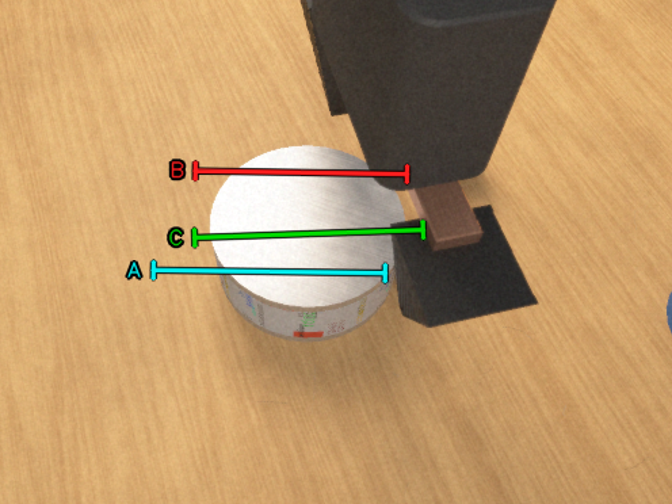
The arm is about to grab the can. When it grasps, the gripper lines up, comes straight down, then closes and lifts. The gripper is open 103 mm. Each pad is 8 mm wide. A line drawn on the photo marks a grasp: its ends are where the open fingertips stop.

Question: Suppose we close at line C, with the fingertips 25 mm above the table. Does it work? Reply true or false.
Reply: true
